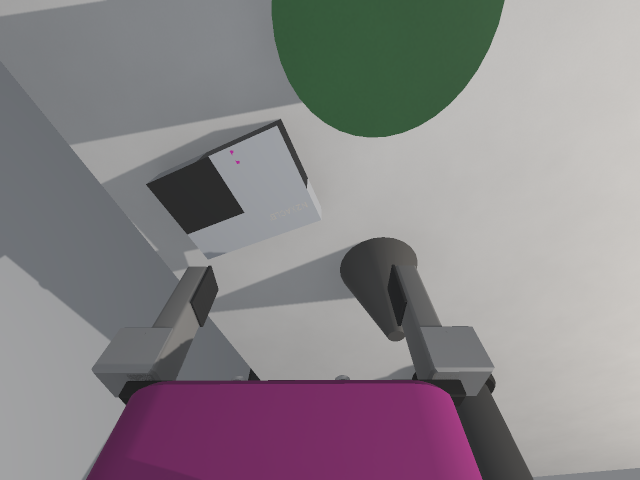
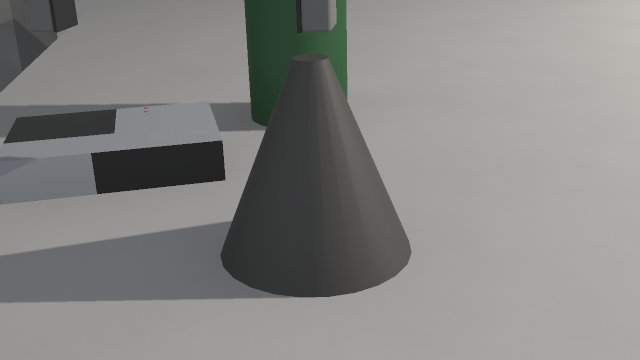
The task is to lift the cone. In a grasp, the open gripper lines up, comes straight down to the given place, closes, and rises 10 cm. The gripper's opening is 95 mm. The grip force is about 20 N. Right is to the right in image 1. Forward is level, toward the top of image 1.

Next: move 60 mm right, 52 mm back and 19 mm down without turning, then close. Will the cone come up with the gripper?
Yes.

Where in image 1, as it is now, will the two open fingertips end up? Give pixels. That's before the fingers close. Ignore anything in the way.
(324, 313) and (457, 312)

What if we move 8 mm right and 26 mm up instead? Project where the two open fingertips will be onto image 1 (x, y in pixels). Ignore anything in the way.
(216, 315) and (418, 314)

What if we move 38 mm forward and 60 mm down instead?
(231, 170) and (378, 170)

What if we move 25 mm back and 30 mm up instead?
(208, 354) and (394, 353)

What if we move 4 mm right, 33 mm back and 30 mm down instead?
(244, 283) and (379, 282)

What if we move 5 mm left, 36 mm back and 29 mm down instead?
(232, 287) and (366, 286)

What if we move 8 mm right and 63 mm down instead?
(253, 218) and (382, 218)

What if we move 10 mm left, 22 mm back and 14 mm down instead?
(213, 287) and (363, 287)
